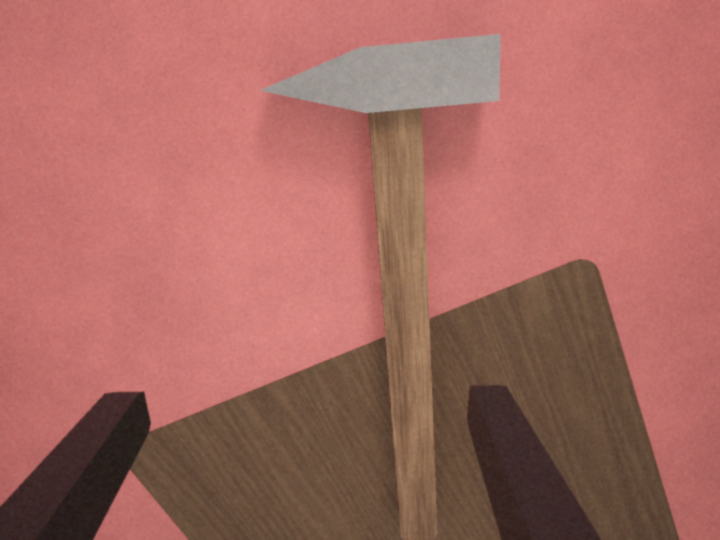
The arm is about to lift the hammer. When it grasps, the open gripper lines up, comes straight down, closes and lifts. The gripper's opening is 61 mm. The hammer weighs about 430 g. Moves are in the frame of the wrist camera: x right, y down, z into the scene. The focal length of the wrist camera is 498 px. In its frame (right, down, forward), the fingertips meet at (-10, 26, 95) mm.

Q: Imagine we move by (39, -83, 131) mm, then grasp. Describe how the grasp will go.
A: It's held firmly, and lifts cleanly.
